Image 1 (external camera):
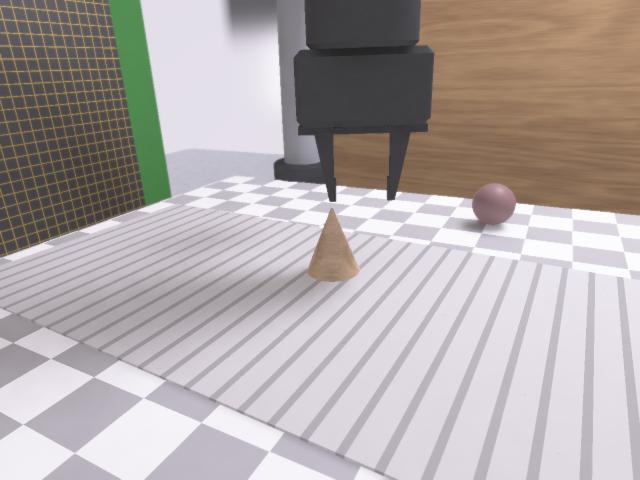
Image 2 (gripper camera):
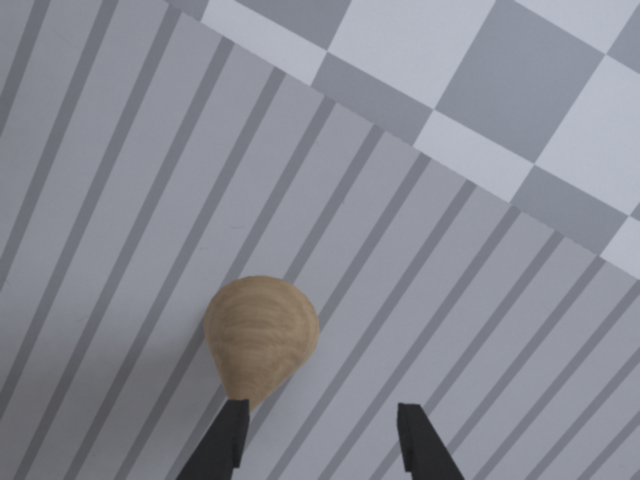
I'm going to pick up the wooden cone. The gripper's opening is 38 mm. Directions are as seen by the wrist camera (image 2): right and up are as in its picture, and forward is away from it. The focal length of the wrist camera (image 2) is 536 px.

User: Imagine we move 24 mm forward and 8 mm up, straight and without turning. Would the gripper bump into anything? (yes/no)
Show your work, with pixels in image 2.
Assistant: Path of the gripper's tip: (323, 411) to (324, 359)
Height above the table: 55 mm to 29 mm
After 9 mm, a finger hits the wooden cone at (241, 401).
Answer: yes

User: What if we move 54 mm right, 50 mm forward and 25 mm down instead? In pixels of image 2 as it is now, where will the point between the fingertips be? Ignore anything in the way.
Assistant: (474, 436)

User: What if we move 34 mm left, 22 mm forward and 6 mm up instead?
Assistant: (208, 367)
